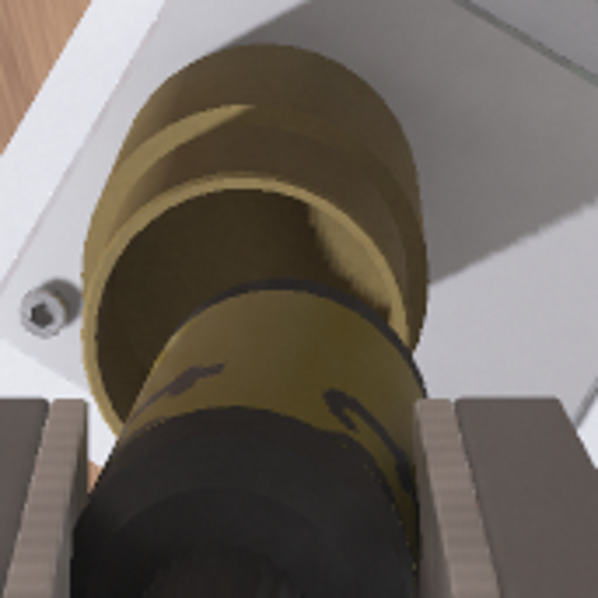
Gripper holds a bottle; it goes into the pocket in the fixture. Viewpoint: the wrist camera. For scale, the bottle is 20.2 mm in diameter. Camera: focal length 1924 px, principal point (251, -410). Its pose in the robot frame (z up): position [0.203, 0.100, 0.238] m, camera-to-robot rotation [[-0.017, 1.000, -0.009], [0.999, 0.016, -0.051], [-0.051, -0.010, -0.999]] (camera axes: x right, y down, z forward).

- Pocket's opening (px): (245, 340)
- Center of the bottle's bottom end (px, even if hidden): (291, 411)
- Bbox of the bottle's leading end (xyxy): [180, 297, 404, 526]
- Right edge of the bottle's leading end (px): (404, 430)
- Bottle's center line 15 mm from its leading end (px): (264, 505)
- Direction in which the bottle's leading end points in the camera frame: [0.14, 0.03, 0.99]

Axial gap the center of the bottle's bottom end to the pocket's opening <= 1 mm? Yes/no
No
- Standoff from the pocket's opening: 0.0264 m
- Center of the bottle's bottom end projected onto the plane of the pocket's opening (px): (301, 282)
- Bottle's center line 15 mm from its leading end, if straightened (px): (284, 510)

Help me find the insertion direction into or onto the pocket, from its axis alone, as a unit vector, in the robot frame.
[0.00, 0.00, -1.00]

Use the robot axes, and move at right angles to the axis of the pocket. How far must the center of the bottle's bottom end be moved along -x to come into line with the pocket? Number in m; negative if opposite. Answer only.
-0.0050

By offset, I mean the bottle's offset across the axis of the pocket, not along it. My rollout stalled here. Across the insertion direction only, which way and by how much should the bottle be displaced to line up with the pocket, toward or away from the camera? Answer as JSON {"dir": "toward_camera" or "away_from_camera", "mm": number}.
{"dir": "away_from_camera", "mm": 5.4}

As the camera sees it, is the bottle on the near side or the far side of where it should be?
the near side

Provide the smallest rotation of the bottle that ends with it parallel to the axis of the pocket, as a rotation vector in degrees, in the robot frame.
[-5, 1, 0]

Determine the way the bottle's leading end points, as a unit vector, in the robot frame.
[0.02, 0.09, -1.00]
